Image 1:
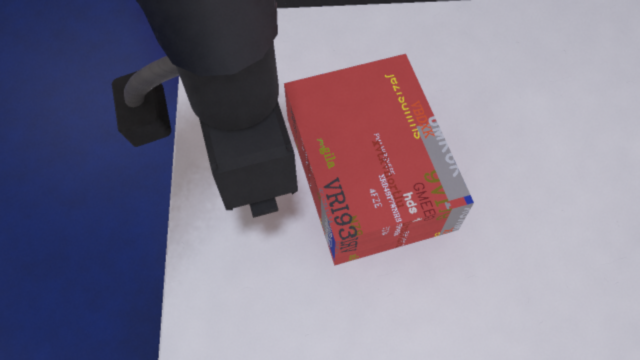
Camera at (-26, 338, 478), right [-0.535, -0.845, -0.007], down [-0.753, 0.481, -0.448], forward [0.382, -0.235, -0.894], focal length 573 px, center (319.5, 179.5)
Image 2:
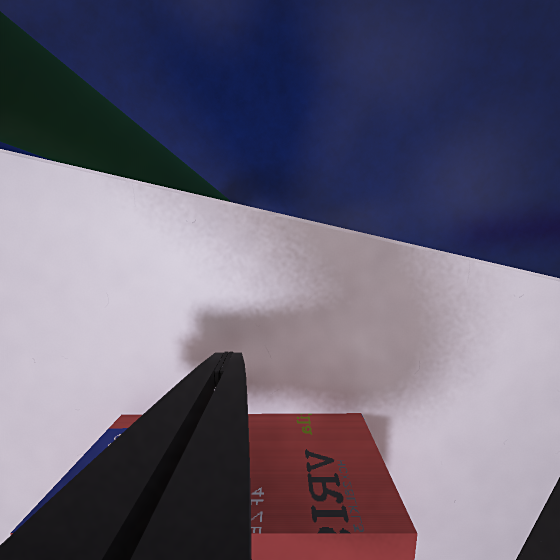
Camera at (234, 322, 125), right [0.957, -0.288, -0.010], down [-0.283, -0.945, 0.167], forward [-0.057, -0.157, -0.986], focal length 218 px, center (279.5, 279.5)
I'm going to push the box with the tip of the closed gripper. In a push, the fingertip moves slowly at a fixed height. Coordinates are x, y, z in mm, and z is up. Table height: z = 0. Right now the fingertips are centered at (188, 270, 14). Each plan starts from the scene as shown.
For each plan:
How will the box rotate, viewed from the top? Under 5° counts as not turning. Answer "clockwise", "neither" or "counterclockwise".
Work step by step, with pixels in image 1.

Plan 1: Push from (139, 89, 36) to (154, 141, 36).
Center of mass: (371, 156)
Path: (457, 129) to (401, 144)
Looking along the push, its line passes 1 mm right of the center of mass.
That leaves almost no lever to turn it.
Answer: neither

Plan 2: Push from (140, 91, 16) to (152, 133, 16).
Center of mass: (371, 156)
Path: (451, 141) to (407, 152)
Looking along the push, its line passes 1 mm right of the center of mass.
That leaves almost no lever to turn it.
Answer: neither

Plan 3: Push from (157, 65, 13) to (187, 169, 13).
Center of mass: (371, 156)
Path: (461, 116) to (354, 144)
Looking along the push, its line passes 25 mm right of the center of mass.
Pushing on the right turns it counterclockwise.
Answer: counterclockwise

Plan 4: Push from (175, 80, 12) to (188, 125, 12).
Center of mass: (371, 156)
Path: (437, 111) to (391, 123)
Looking along the push, its line passes 38 mm right of the center of mass.
Pushing on the right turns it counterclockwise.
Answer: counterclockwise

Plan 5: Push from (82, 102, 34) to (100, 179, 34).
Center of mass: (371, 156)
Path: (487, 185) to (403, 213)
Looking along the push, its line passes 62 mm left of the center of mass.
Pushing on the left turns it clockwise.
Answer: clockwise
